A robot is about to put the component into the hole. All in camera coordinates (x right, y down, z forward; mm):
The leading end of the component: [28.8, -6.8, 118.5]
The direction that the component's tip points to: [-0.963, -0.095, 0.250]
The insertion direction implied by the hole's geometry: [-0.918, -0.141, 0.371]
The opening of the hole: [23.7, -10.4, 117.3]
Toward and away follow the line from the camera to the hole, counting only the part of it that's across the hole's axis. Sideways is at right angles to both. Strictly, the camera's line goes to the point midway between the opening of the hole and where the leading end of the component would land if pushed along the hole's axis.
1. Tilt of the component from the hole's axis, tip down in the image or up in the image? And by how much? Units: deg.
Down, 2°

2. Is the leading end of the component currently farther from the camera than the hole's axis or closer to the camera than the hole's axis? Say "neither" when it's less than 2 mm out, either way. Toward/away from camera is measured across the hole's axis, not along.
Farther

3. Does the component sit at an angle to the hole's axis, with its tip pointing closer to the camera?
Yes

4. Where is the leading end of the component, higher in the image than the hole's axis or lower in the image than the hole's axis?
Lower
